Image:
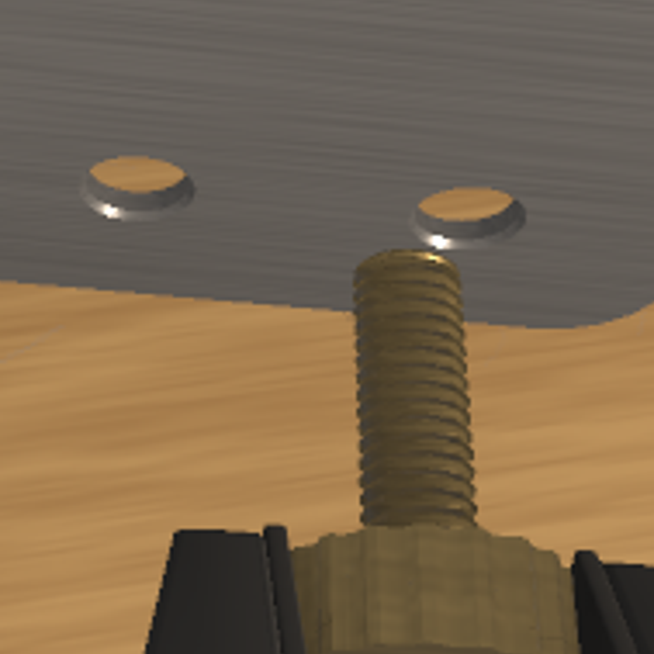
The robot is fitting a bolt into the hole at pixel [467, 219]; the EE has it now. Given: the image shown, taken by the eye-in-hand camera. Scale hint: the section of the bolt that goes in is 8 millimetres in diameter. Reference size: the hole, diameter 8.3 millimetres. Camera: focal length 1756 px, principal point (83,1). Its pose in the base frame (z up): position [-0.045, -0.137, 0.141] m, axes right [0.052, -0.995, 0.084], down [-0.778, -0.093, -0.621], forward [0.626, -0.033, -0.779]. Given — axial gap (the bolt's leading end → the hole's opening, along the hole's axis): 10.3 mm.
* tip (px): (406,272)
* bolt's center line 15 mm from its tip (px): (416,467)
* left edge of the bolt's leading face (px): (354,274)
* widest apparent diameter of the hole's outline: 104 px
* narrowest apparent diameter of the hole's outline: 54 px
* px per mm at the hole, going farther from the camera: 6.5
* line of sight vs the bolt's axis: 62°
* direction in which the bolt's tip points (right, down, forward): [0.07, -0.80, 0.60]
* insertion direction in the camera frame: [0.05, -0.78, 0.63]
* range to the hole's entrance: 14.7 cm
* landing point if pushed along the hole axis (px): (397,156)

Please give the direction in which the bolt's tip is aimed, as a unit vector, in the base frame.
[1.00, -0.01, 0.04]

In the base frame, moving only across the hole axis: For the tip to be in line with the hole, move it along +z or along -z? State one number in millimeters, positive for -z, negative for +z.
+8

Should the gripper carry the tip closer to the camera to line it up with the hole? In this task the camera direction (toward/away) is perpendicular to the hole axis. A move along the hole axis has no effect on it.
no

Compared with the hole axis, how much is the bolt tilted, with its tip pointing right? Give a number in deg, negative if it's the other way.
+1

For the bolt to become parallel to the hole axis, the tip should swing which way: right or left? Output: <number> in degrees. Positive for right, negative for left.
-1

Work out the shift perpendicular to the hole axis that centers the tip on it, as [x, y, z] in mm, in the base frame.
[0.0, -7.5, -8.1]

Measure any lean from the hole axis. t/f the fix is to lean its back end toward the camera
true

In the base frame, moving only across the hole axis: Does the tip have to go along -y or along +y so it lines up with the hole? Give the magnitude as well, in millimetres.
8 mm -y
